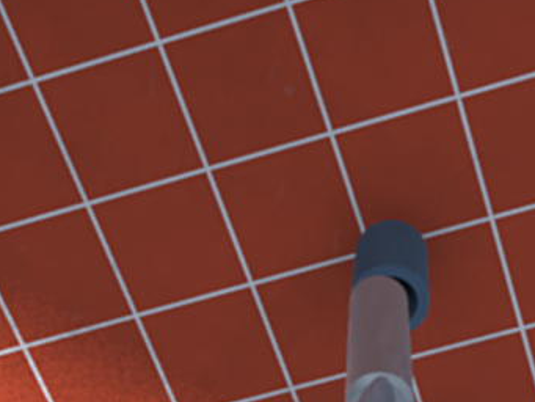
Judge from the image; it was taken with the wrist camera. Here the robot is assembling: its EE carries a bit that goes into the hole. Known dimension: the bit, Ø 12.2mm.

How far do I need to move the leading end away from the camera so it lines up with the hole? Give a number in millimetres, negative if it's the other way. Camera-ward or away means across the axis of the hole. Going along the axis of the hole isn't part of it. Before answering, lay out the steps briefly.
Leading end at (378, 300), hole at (389, 302)
Gap along the axis ≈ 11.9 mm
Pushed straight in, it lands at (379, 278)
Its miss has a component of 23.4 px nearer to the camera
Scale that way ≈ 4.16 px/mm
Offset = 23.4 / 4.16 = 5.6 mm
Final answer: 5.6
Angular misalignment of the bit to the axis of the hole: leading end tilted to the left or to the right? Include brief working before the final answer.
Leading end at (378, 300)
30 mm back along its center line: (379, 365)
If it were straight, that would be at (374, 365)
The difference has a component of 4.3 px to the right
At about 5.37 px/mm, that's 4.3 / 5.37 = 0.8 mm
Its back end leans asin(0.8 / 30) = 2° that way, so its leading end points to the left
Final answer: Left
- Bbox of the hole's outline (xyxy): [361, 276, 417, 327]
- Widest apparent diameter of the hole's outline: 56 px
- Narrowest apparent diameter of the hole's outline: 51 px
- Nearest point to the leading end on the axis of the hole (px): (389, 324)
